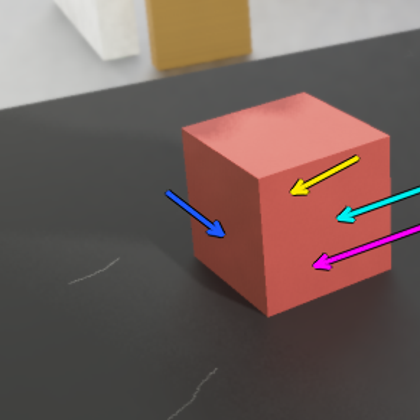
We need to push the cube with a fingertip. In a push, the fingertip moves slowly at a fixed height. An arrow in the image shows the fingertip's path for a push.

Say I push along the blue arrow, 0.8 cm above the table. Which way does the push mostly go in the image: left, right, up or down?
right

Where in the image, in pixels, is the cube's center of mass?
(286, 199)

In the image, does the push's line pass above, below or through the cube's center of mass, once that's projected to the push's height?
Below it

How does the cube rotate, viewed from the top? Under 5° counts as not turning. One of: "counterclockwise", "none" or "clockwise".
counterclockwise
